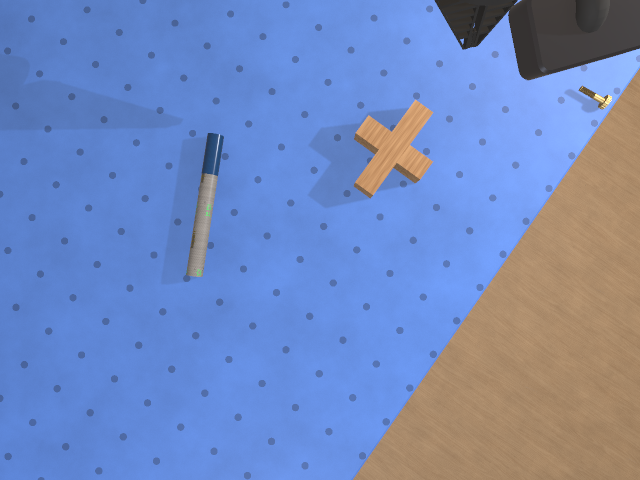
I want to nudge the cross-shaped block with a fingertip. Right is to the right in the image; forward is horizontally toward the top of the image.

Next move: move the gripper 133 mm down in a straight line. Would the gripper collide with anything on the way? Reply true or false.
true
